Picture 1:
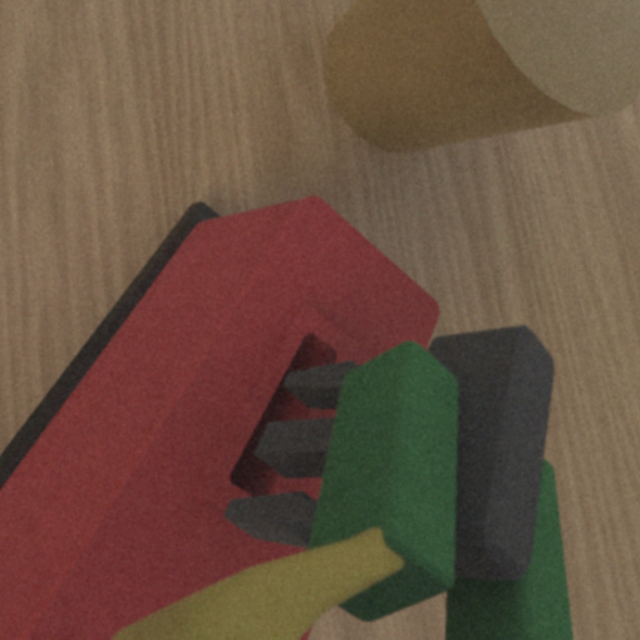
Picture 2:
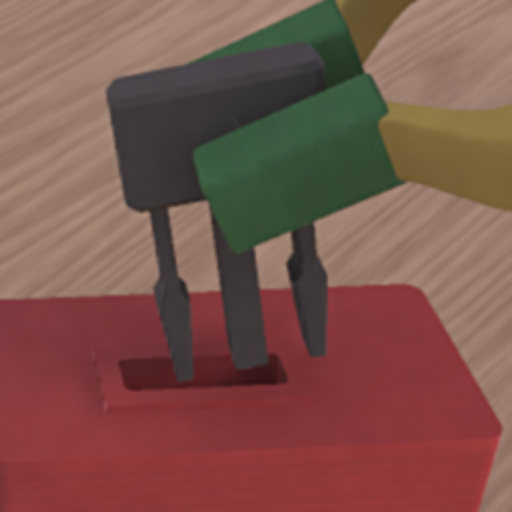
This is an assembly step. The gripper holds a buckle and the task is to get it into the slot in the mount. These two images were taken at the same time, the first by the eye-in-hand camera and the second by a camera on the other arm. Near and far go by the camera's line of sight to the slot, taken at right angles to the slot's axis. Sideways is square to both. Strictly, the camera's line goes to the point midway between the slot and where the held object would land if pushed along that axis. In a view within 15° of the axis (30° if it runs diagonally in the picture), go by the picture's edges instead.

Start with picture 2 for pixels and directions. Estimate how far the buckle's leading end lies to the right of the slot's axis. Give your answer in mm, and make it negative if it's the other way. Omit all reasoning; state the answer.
6.3
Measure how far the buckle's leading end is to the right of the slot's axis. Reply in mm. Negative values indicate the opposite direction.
6.3
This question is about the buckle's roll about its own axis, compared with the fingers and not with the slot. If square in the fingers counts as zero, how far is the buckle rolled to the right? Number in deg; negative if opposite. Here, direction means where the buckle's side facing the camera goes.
1
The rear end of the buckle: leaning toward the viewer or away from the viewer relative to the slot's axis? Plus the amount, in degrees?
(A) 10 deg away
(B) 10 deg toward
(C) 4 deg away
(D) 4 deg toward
C
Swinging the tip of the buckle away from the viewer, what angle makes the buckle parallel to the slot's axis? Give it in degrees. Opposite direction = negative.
4
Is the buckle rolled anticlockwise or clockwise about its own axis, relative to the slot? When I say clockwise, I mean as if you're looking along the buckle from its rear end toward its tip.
clockwise
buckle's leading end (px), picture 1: [274, 450]
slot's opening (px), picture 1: [287, 411]
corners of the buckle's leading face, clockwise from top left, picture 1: [289, 371], [316, 396], [256, 540], [222, 516]
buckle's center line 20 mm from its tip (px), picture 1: [376, 445]
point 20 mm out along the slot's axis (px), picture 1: [364, 422]
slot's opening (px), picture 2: [203, 371]
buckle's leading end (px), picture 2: [248, 356]
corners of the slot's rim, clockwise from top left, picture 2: [117, 359], [277, 352], [290, 383], [125, 391]
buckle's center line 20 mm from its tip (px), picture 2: [232, 235]
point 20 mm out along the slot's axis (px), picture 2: [216, 257]
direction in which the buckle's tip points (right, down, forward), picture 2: [0.19, 0.84, 0.51]
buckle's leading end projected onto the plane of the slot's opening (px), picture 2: [245, 373]
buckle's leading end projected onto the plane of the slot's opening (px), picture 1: [263, 447]
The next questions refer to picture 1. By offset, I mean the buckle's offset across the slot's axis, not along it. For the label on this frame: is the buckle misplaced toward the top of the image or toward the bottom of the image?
Bottom
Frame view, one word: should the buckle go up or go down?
up
